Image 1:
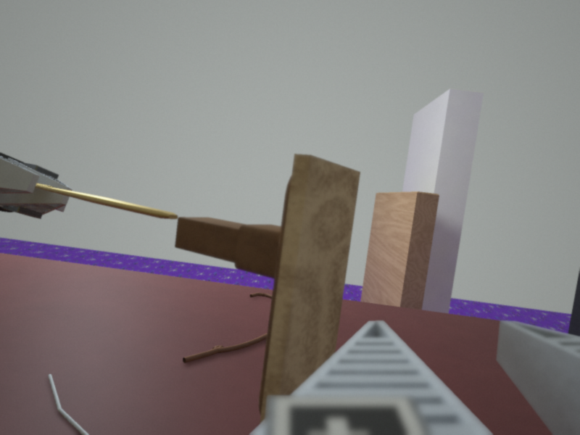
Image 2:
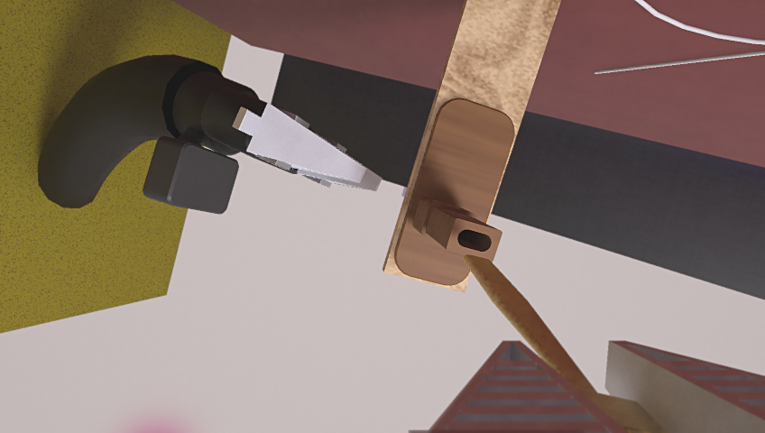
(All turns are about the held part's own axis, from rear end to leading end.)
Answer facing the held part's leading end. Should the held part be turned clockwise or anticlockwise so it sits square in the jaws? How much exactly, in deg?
13° clockwise
